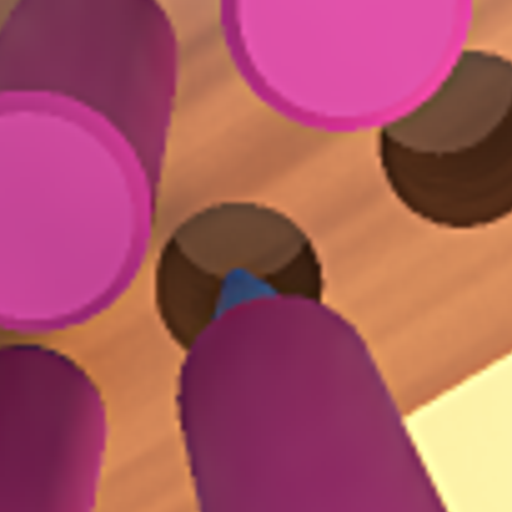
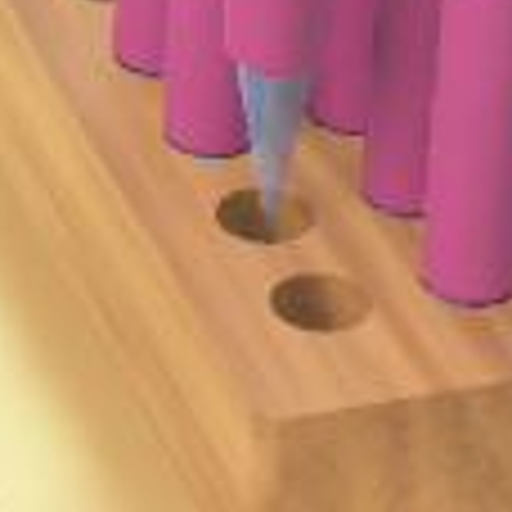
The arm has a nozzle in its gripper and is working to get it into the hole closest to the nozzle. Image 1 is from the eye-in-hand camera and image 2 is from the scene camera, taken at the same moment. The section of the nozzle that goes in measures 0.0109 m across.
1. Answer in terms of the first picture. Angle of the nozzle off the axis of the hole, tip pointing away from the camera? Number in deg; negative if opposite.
0
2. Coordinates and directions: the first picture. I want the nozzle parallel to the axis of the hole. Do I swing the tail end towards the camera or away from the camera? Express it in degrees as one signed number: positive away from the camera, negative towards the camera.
0
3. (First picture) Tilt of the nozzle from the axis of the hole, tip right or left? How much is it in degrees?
6° left
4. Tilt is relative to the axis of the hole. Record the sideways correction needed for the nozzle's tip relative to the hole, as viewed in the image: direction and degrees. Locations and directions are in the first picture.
Right, 6°
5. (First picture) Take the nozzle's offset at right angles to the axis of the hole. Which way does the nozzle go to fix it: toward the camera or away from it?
Away from the camera, 0.7 mm.
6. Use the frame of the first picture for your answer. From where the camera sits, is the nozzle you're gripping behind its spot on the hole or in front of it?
In front
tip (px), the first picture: [238, 282]
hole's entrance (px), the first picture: [238, 286]
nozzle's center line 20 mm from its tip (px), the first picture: [265, 361]
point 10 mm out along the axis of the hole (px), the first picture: [237, 323]
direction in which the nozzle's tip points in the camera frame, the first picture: [-0.07, -0.44, 0.89]
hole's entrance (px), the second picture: [264, 215]
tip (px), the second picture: [270, 207]
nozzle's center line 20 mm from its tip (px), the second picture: [275, 87]
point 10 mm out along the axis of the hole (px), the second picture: [269, 151]
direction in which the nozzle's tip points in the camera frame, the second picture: [0.04, 0.76, 0.65]
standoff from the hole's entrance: 1.3 mm
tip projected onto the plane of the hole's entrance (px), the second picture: [270, 216]
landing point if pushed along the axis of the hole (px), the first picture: [238, 277]
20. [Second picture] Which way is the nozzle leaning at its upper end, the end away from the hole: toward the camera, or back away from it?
Toward the camera
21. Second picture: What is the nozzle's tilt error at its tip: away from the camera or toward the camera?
The tip is off by 6° away from the camera.
